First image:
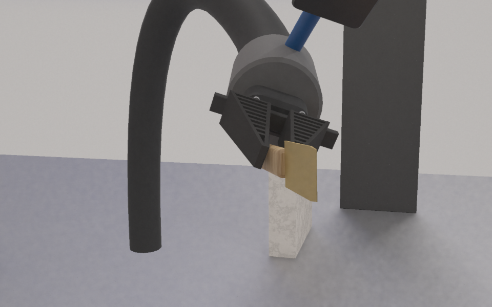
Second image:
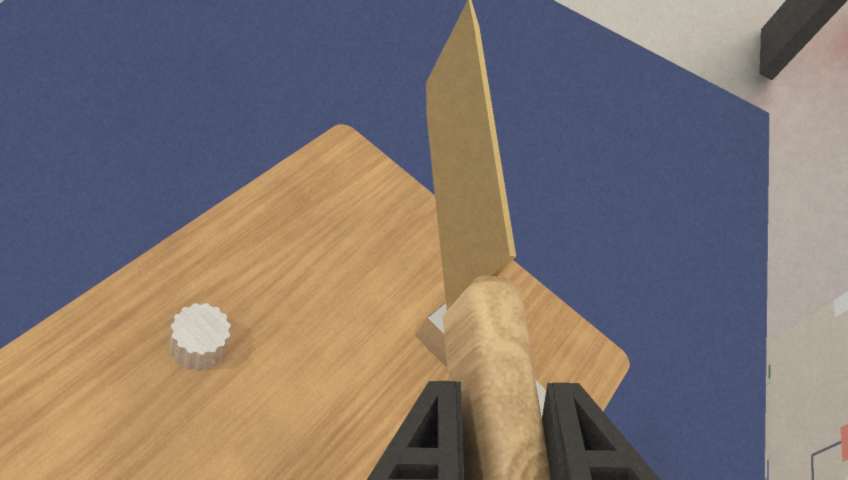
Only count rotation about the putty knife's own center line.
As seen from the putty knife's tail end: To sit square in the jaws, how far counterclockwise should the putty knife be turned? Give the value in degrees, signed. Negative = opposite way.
+19
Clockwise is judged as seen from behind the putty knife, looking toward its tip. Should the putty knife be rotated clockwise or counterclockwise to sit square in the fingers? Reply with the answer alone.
counterclockwise
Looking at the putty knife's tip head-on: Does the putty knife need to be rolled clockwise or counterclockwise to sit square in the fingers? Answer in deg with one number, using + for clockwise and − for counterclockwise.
+19
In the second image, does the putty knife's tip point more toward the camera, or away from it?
away
